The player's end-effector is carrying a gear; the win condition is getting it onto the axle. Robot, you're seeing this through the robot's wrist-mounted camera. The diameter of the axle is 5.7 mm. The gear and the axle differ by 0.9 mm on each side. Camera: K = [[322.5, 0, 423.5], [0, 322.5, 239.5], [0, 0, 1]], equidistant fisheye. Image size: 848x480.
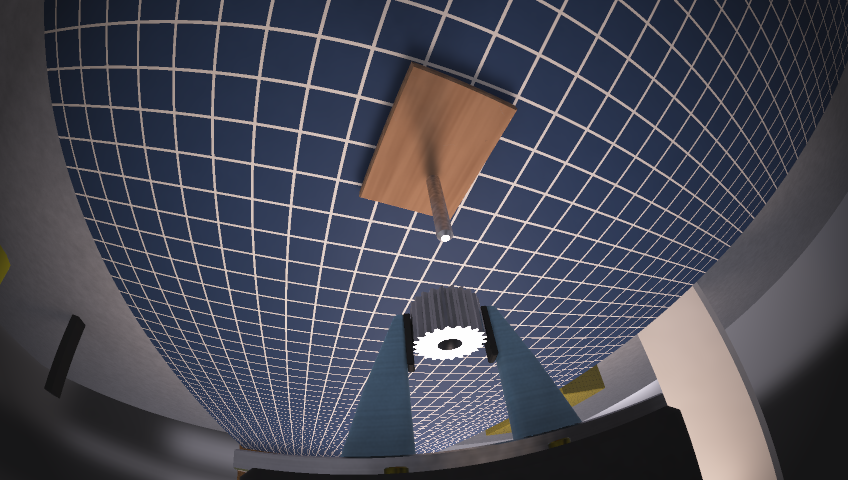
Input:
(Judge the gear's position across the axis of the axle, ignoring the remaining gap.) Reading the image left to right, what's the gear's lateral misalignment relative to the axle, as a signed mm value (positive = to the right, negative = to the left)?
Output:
-4.5 mm
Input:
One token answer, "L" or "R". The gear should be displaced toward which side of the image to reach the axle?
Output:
R
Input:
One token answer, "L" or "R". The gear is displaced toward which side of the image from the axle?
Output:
L
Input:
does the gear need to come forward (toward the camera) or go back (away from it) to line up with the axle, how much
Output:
forward, 10.4 mm
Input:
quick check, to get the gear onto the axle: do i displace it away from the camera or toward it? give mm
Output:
toward the camera, 10.4 mm
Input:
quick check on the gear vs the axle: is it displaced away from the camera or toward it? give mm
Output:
away from the camera, 10.4 mm
